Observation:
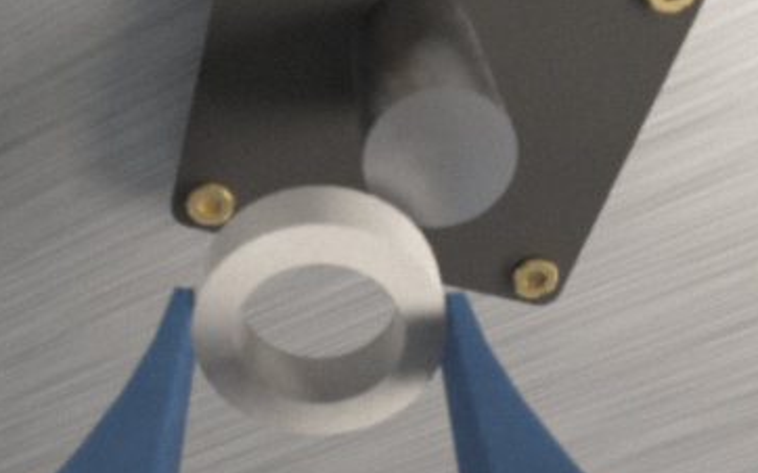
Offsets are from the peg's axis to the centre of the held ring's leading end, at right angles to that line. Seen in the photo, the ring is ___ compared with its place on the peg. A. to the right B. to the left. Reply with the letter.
B
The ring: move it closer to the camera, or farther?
Closer
